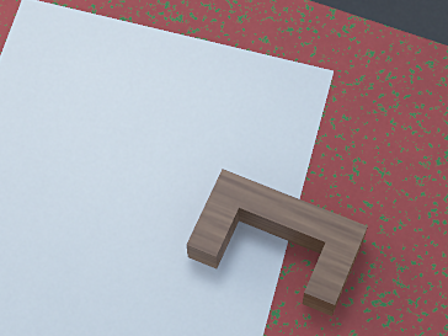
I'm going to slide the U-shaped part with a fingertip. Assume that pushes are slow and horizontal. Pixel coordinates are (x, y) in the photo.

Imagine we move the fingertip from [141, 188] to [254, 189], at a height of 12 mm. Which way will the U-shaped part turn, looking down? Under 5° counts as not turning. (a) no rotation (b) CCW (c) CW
c
